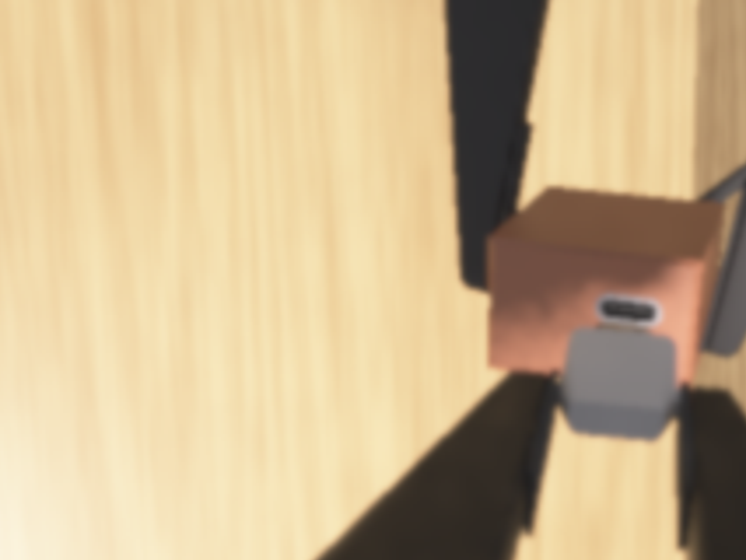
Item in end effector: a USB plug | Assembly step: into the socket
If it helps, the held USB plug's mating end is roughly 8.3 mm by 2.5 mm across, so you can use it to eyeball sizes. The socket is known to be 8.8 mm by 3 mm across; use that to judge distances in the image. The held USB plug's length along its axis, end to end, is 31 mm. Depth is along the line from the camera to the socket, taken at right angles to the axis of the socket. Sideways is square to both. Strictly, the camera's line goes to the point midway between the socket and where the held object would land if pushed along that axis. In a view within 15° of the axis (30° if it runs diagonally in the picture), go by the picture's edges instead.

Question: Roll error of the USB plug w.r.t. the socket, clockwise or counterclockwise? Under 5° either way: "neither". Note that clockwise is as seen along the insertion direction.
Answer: neither

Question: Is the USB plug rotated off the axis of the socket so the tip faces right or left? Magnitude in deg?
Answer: left, 8°

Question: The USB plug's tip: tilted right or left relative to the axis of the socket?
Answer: left

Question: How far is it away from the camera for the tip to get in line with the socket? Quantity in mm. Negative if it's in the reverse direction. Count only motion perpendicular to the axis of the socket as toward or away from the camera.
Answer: 2.4

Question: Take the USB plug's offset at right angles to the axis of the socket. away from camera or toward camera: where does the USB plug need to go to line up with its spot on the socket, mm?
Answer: away from camera, 2.4 mm

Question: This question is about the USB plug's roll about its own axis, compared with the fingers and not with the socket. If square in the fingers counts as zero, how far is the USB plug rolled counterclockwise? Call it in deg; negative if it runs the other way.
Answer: 0
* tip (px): (624, 331)
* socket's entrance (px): (628, 310)
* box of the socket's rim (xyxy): [600, 299, 657, 322]
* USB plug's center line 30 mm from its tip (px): (616, 419)
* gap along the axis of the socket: 14.8 mm
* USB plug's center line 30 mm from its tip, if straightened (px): (580, 412)
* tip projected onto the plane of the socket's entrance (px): (641, 300)
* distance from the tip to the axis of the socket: 2.6 mm
